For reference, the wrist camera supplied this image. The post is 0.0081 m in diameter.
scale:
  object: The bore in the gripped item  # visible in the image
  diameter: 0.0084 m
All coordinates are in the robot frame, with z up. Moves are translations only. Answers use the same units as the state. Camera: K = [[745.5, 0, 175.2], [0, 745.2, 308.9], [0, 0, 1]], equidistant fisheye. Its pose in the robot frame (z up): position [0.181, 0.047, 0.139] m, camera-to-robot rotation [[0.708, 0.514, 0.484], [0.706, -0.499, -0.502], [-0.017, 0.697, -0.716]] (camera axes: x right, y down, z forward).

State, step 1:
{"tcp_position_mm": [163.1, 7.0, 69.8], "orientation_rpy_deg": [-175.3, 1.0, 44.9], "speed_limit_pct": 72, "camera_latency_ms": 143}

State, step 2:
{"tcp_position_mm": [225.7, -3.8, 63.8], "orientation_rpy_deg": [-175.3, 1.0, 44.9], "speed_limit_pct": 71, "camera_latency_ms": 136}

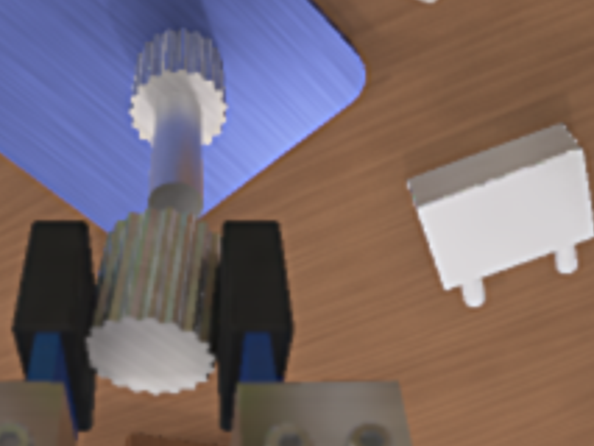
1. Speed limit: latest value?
71%
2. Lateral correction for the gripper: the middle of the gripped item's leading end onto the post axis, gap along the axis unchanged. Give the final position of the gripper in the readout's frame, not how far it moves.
[224.4, -0.8, 63.8]
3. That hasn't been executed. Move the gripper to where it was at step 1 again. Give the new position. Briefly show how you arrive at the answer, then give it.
Now at [225.7, -3.8, 63.8]
Move by [-62.6, 10.8, 6.0]
x: 225.7 - 62.6 = 163.1
y: -3.8 + 10.8 = 7.0
z: 63.8 + 6.0 = 69.8
So: [163.1, 7.0, 69.8]
